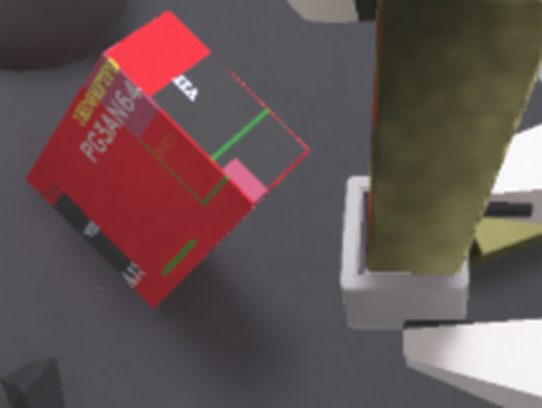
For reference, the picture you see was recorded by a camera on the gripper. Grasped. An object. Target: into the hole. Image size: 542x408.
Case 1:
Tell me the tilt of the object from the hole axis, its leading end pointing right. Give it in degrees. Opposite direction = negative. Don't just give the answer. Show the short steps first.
Leading end at [414, 226]
50 mm back along its center line: [431, 137]
If it were straight, that would be at [411, 93]
The difference has a component of 18.4 px right
At about 5.94 px/mm, that's 18.4 / 5.94 = 3.1 mm
Its back end leans asin(3.1 / 50) = 4° that way, so its leading end points left
Answer: -4
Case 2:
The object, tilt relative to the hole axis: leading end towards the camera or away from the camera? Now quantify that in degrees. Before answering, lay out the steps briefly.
If it were straight, the object would be seen about 26° from end-on
It's seen about 17° from end-on
Its back end leans 26 - 17 = 9° towards the camera, so its leading end points away from the camera
Answer: 9° away
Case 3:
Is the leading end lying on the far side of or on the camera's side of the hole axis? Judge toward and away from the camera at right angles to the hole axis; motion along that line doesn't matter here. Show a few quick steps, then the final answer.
Leading end at [414, 226], hole at [405, 230]
Gap along the axis ≈ 12.7 mm
Pushed straight in, it lands at [415, 252]
Its miss has a component of 22.6 px towards the camera
Scale that way ≈ 4.15 px/mm
Offset = 22.6 / 4.15 = 5.4 mm
Answer: camera's side
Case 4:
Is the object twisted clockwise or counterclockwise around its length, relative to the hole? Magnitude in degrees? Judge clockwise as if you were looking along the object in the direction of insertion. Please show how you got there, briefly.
Across its leading end, its midline runs from [367, 225] to [461, 227]
Matched to the hole, that would run from [367, 225] to [461, 227]
So it's rolled about 0°
Answer: 0°
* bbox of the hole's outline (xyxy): [358, 189, 450, 273]
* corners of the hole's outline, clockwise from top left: [362, 189], [449, 189], [450, 272], [358, 273]
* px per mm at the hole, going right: 4.4
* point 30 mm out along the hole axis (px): [402, 163]
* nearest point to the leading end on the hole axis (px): [404, 203]
